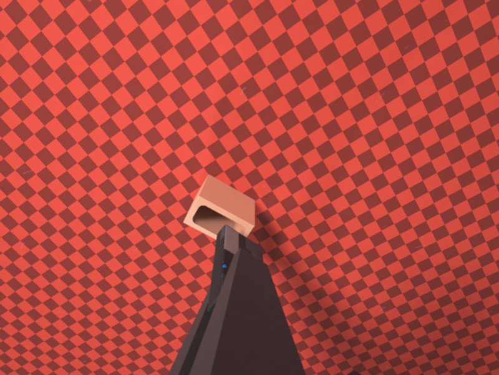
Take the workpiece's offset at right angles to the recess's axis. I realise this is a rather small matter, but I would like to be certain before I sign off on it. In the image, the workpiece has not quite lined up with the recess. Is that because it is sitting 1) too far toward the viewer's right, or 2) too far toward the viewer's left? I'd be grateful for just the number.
1
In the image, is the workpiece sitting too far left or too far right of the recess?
Right
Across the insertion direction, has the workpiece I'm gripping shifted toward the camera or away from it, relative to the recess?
It has shifted away from the camera.
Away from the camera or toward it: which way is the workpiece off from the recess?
away
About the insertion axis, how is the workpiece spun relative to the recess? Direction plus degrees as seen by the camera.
CW 6°
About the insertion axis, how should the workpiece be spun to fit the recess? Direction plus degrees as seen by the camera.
CCW 6°
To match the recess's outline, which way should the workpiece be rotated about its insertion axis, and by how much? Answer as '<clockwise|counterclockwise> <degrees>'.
counterclockwise 6
